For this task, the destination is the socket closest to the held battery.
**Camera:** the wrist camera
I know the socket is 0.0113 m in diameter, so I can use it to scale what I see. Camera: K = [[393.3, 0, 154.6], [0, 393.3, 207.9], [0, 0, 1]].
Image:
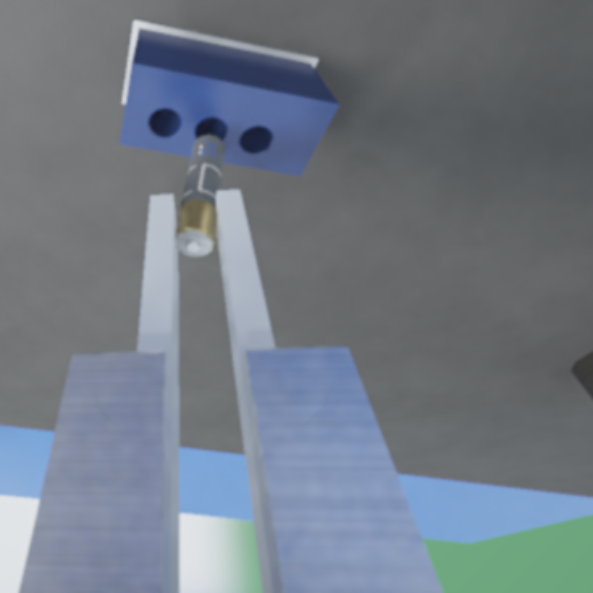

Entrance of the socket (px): [211, 132]
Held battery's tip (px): [208, 148]
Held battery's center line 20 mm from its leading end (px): [202, 185]
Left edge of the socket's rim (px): [195, 135]
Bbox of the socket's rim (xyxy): [195, 118, 227, 146]
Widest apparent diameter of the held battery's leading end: 30 px
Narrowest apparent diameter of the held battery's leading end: 25 px
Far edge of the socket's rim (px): [212, 146]
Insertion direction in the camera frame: [0.03, -0.66, 0.75]
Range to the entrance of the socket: 14.2 cm
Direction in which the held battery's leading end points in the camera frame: [0.19, -0.67, 0.72]
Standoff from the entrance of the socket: 0.9 cm
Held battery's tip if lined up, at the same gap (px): [213, 146]
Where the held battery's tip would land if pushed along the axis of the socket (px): [207, 134]
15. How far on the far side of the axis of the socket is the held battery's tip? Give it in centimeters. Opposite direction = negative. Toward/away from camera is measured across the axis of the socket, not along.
0.0
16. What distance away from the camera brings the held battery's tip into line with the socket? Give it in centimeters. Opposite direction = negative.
0.0
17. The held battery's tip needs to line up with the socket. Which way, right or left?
Right
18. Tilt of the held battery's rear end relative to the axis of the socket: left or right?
Left
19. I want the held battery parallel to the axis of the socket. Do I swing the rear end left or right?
Right
